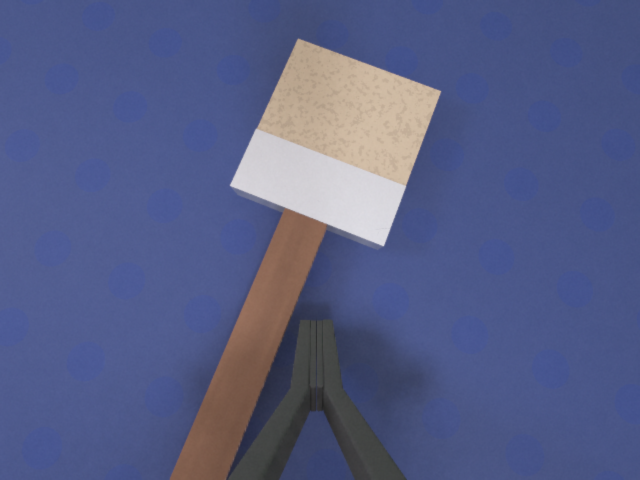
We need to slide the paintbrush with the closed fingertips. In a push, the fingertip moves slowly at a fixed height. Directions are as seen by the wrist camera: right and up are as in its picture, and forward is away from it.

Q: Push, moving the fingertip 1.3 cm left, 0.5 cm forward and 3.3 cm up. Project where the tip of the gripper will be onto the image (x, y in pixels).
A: [284, 247]

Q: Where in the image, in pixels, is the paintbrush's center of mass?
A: [310, 209]

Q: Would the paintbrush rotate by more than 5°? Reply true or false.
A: true

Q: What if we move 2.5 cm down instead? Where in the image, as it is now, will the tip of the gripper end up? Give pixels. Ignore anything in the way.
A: [315, 395]
